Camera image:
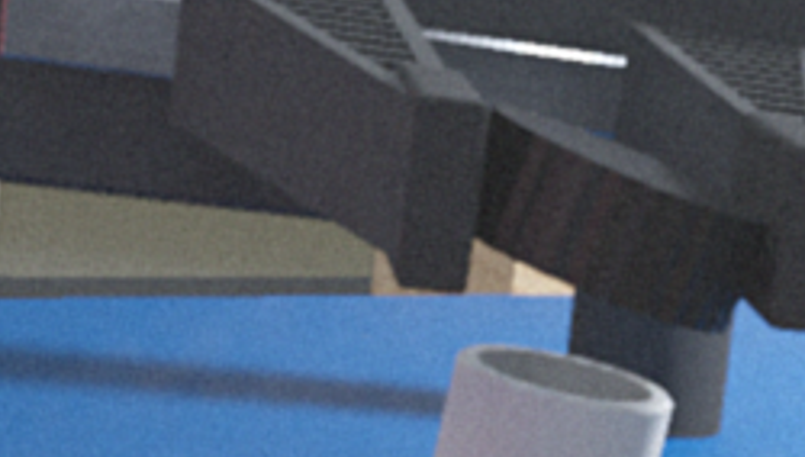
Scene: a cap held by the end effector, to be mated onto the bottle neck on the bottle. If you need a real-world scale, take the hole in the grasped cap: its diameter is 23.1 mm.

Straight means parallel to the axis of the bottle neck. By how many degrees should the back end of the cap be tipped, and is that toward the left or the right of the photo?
9.1°, toward the left.
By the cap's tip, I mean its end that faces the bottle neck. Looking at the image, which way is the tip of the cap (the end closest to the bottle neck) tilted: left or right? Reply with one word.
left
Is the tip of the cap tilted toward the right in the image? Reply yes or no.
no
